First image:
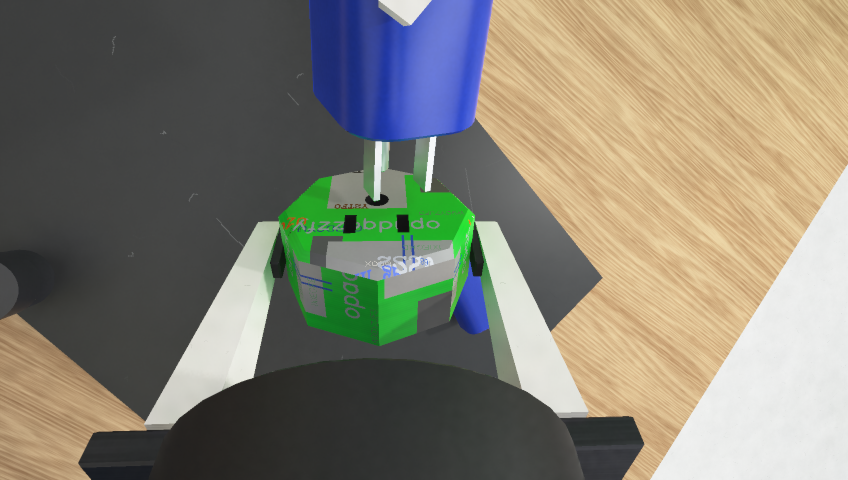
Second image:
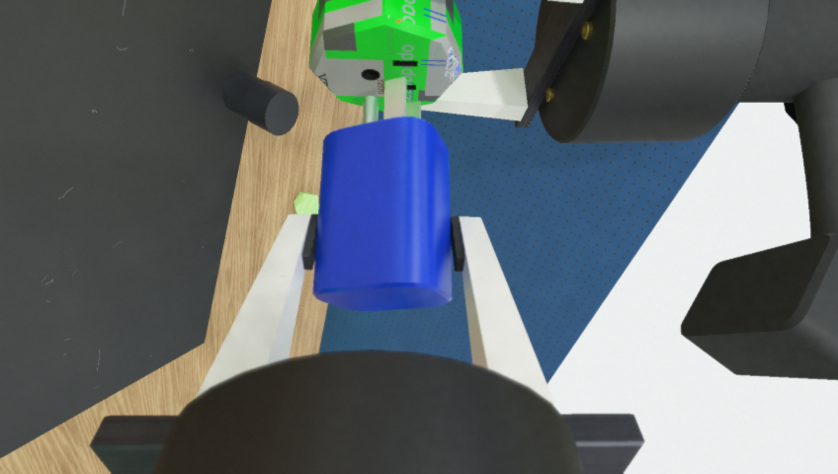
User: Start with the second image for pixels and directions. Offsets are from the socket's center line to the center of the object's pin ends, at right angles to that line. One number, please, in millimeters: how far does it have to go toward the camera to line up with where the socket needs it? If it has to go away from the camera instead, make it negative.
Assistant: -2.9 mm
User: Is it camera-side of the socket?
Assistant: Yes.
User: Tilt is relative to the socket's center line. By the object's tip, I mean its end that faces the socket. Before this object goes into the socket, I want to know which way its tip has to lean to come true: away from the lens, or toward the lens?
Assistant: Toward the lens
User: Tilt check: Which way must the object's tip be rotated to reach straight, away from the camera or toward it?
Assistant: The tip must be rotated 3° toward the camera.
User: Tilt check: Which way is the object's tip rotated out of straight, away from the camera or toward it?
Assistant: The tip is rotated 3° away from the camera.
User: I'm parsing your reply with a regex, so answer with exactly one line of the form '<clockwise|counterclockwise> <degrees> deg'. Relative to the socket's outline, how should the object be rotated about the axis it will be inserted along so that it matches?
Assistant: clockwise 23 deg
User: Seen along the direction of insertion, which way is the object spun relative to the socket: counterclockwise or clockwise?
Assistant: It's spun counterclockwise.
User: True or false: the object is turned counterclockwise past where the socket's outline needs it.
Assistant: True
